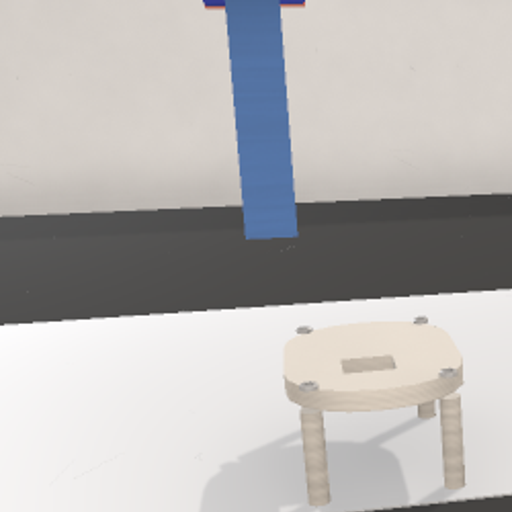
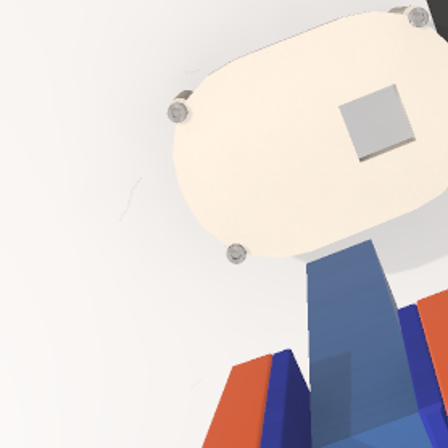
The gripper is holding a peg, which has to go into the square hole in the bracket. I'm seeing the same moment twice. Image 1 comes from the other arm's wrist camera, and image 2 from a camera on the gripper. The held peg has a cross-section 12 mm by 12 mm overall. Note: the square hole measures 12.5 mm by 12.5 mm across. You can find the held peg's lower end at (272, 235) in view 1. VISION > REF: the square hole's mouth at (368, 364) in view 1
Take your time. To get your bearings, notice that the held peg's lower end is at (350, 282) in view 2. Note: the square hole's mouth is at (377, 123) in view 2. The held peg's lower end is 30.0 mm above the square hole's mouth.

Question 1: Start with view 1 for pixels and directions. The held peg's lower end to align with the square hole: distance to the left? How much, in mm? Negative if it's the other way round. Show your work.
Tip at (272, 235), square hole at (368, 364)
Gap along the axis ≈ 30.0 mm
Pushed straight in, it lands at (284, 353)
Its miss has a component of 82.8 px to the left
Scale that way ≈ 4.17 px/mm
Offset = 82.8 / 4.17 = 19.9 mm
Final answer: -19.9

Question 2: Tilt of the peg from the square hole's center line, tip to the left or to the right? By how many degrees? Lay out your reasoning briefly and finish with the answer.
Tip at (272, 235)
50 mm back along its center line: (254, 21)
If it were straight, that would be at (250, 21)
The difference has a component of 3.7 px to the right
At about 4.47 px/mm, that's 3.7 / 4.47 = 0.8 mm
Its rear end leans asin(0.8 / 50) = 1° that way, so its tip points to the left
Final answer: Left, 1°

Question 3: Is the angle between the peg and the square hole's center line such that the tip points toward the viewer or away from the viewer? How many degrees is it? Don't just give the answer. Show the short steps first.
If it were straight, the peg would be seen about 81° from end-on
It's seen about 84° from end-on
Its rear end leans 84 - 81 = 3° away from the viewer, so its tip points toward the viewer
Final answer: Toward, 3°

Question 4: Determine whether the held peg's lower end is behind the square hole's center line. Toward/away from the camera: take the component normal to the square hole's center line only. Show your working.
Tip at (272, 235), square hole at (368, 364)
Gap along the axis ≈ 30.0 mm
Pushed straight in, it lands at (284, 353)
Its miss has a component of 18.2 px away from the viewer
Scale that way ≈ 1.09 px/mm
Offset = 18.2 / 1.09 = 16.7 mm
Final answer: Yes
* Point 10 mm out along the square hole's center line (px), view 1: (365, 324)
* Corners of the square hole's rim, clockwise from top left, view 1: (340, 359), (391, 355), (397, 368), (343, 374)
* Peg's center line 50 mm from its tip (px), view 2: (373, 398)
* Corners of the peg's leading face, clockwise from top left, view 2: (306, 263), (370, 238), (394, 299), (331, 324)
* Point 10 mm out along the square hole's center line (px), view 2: (384, 129)
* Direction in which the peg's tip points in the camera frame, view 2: [-0.04, -0.13, 0.99]
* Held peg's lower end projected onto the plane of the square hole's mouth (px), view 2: (335, 241)
